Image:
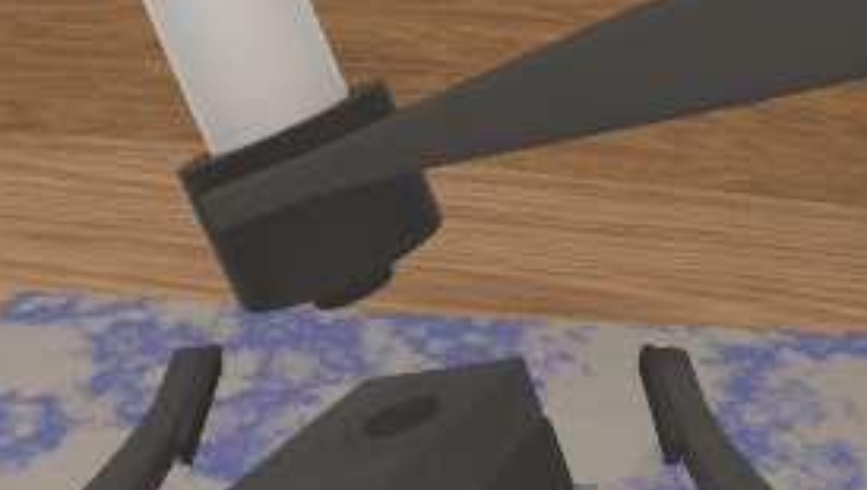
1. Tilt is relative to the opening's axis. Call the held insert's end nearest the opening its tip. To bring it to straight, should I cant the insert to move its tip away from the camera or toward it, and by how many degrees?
Tip toward the camera, 5°

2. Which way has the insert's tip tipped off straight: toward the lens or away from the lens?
Away from the lens, by 5°.

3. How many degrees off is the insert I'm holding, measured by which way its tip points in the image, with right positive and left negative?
3°

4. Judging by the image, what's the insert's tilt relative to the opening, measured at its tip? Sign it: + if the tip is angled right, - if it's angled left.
3°
